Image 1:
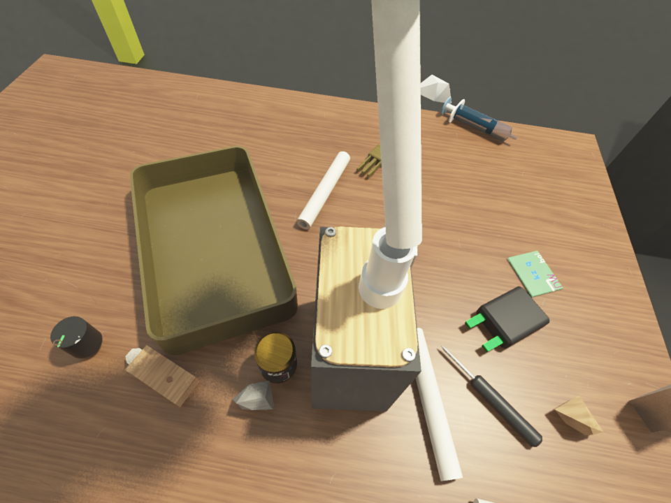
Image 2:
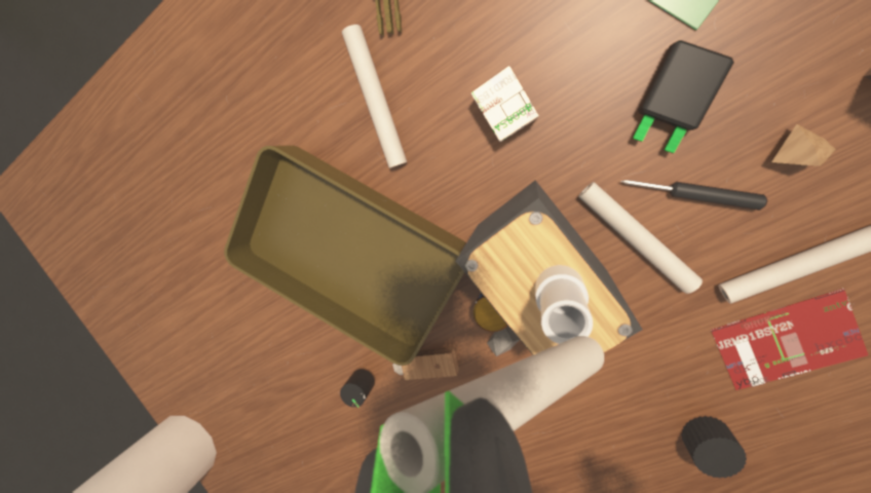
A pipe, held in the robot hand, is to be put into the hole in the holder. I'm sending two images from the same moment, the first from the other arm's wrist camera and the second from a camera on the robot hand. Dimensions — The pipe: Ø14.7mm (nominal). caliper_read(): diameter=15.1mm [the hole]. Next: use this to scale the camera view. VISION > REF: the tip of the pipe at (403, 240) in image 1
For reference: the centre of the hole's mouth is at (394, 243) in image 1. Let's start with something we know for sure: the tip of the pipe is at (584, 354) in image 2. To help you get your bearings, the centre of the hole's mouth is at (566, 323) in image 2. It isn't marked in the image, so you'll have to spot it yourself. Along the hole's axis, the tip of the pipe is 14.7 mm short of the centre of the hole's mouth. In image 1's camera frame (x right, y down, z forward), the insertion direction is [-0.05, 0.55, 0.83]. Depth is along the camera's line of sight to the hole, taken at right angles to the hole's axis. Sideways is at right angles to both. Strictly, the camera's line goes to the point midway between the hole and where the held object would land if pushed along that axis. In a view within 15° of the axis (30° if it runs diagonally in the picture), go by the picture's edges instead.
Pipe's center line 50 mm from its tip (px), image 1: (399, 115)
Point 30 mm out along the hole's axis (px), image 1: (408, 201)
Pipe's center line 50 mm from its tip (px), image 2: (530, 385)
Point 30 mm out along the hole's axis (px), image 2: (574, 359)
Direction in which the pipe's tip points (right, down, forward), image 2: [0.61, 0.03, 0.79]
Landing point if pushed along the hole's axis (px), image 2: (580, 337)
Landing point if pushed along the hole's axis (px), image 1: (397, 259)

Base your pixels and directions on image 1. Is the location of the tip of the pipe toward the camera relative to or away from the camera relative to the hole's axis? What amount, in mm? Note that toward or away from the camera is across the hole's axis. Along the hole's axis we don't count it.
Toward, 7.6 mm

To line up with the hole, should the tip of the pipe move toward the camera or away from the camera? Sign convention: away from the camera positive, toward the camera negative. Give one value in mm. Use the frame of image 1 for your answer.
+7.6

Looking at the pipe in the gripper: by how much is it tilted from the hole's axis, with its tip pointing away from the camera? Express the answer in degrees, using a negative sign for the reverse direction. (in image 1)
-23.1

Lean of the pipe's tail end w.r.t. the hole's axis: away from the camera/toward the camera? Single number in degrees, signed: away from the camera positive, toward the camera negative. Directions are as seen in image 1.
+23.1

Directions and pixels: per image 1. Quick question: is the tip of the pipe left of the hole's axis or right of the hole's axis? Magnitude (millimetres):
Right, 3.2 mm

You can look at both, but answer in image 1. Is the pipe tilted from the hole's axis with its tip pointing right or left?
Right

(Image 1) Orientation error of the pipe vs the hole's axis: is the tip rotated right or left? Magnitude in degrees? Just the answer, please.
Right, 18.3°
